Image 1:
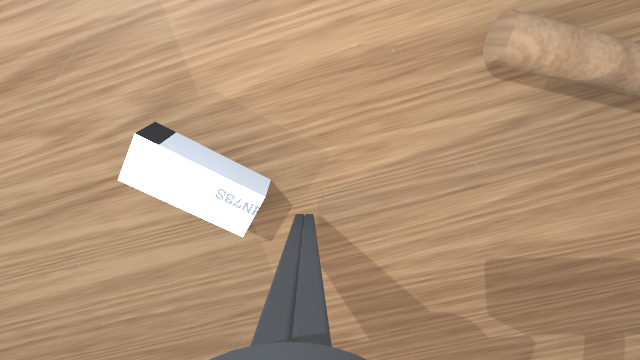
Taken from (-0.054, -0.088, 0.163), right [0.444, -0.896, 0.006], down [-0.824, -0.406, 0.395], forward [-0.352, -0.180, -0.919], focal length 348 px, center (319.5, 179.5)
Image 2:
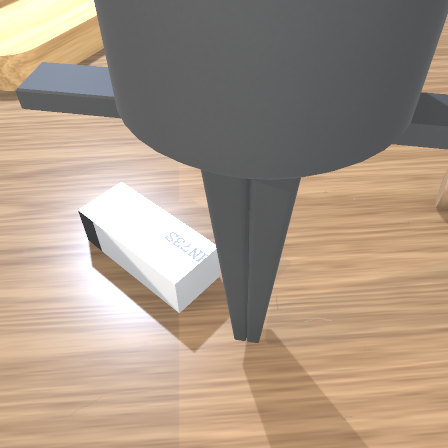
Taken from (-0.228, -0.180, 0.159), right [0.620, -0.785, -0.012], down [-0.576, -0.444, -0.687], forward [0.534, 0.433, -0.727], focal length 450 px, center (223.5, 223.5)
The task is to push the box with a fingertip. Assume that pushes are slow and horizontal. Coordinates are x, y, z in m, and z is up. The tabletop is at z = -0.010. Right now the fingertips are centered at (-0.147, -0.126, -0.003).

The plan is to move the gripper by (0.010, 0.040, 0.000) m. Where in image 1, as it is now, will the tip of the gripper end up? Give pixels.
(243, 182)

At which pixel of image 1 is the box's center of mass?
(199, 179)

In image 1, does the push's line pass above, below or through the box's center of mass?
Above it

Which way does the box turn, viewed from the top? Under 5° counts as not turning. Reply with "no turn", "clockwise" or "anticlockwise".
anticlockwise
